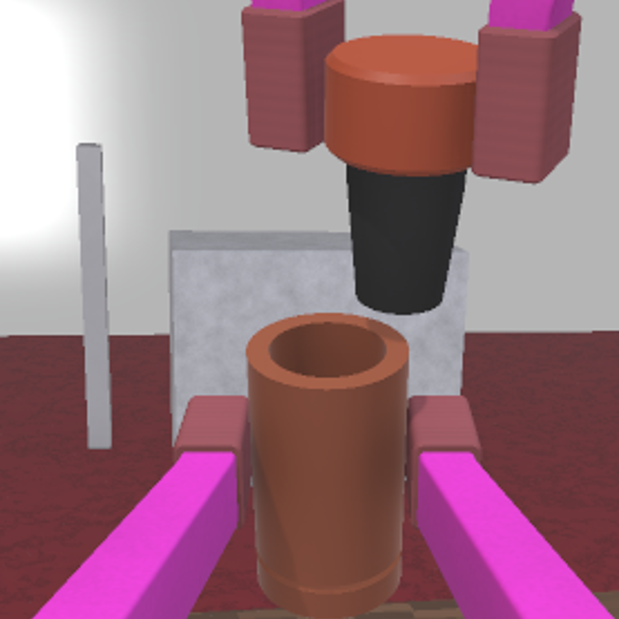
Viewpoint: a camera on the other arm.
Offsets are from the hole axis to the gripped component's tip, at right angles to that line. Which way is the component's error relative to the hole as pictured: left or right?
Right
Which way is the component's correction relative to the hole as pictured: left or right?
Left
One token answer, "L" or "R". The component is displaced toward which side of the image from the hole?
R
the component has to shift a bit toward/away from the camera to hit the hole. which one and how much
toward, 7.7 mm
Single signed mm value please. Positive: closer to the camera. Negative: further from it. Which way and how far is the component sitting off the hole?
-7.7
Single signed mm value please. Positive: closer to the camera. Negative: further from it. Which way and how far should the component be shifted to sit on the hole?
7.7
